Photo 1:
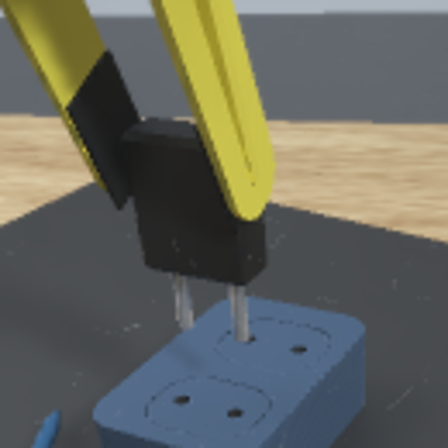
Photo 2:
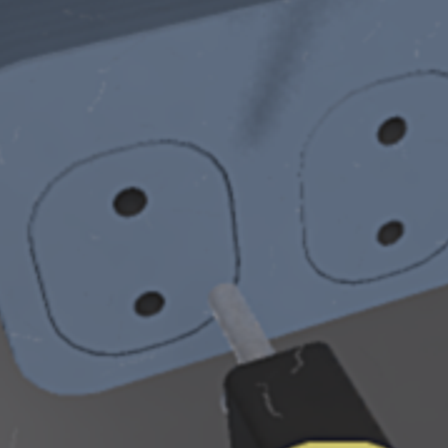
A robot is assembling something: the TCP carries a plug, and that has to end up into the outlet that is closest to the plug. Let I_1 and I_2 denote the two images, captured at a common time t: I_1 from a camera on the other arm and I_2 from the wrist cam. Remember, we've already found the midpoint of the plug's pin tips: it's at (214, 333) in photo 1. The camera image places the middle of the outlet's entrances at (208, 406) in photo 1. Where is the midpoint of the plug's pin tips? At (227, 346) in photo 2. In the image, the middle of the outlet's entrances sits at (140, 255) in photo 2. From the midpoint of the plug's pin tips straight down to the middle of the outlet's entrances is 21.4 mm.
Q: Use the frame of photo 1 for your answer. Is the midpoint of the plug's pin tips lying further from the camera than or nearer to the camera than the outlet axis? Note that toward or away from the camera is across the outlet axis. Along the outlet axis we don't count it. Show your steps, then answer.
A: Photo 1: leading end at (214, 333), outlet at (208, 406)
Photo 2: leading end at (227, 346), outlet at (140, 255)
Let g be the gap along the axis, d the offset away from photo 1's camera, and s the offset to the right in photo 1
s ≈ 4.8 mm
In photo 1 it looks 19.9 mm out along the axis: 0.85 g + 0.52 d - 0.01 s = 19.9
In photo 2 it looks 4.9 mm across the axis (right is positive): 0.92 d + 0.4 s = 4.9
Solving: g = 21.5 mm, d = 3.2 mm
Final answer: further
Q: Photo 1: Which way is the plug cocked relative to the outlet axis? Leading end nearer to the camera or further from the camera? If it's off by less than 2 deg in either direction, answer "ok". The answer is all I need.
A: ok
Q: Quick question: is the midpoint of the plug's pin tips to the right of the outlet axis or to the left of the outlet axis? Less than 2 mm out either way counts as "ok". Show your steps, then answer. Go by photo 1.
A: Leading end at (214, 333), outlet at (208, 406)
Gap along the axis ≈ 21.4 mm
Pushed straight in, it lands at (223, 398)
Its miss has a component of 15.8 px to the right
Scale that way ≈ 3.3 px/mm
Offset = 15.8 / 3.3 = 4.8 mm
Final answer: right
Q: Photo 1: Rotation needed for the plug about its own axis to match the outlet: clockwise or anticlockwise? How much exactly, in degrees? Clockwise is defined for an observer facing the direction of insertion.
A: 1 deg anticlockwise
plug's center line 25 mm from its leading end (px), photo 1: (202, 247)
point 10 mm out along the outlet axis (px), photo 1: (203, 377)
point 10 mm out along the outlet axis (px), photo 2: (161, 297)
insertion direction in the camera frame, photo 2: [-0.40, -0.68, 0.61]
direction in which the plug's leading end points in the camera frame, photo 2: [-0.40, -0.68, 0.61]
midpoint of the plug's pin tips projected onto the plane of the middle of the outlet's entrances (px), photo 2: (177, 255)
